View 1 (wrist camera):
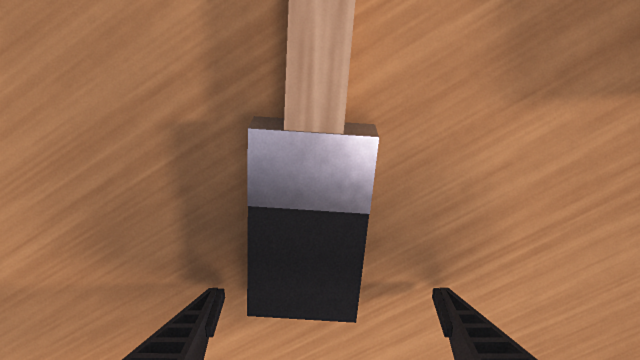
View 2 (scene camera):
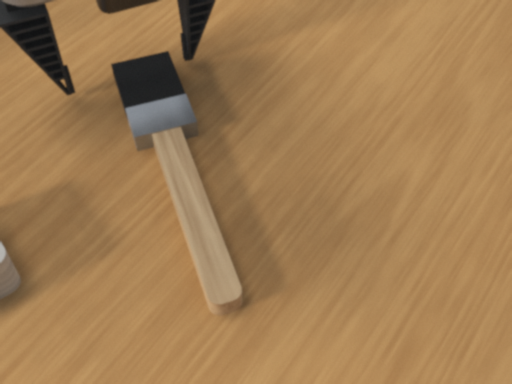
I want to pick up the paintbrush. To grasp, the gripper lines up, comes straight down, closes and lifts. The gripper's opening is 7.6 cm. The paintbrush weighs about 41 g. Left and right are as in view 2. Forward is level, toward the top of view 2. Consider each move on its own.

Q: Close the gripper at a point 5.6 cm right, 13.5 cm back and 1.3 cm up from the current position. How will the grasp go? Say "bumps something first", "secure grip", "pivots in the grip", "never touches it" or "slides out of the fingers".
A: never touches it

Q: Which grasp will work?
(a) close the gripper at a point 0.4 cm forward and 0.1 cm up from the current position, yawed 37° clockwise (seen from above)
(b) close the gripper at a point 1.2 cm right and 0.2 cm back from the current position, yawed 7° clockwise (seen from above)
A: (b)

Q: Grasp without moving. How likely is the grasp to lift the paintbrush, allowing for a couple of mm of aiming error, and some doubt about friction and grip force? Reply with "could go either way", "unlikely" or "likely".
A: likely

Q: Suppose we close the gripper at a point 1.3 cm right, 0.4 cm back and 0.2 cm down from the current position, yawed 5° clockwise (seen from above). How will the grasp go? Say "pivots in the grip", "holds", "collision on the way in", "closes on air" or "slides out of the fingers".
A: holds

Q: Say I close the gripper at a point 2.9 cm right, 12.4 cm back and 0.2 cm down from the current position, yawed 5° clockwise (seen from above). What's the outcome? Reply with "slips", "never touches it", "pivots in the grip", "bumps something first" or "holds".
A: holds

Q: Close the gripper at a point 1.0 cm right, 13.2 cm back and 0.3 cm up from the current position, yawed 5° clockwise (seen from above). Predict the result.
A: A finger hits the paintbrush on the way in.

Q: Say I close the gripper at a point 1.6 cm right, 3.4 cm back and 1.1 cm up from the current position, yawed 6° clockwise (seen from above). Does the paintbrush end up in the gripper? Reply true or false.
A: false

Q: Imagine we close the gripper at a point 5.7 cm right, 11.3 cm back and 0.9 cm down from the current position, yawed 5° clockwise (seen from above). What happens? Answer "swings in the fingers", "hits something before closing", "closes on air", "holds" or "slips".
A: hits something before closing

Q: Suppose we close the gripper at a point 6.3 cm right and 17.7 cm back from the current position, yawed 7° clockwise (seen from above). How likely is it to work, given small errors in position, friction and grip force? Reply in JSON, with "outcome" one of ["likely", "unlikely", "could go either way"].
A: {"outcome": "could go either way"}
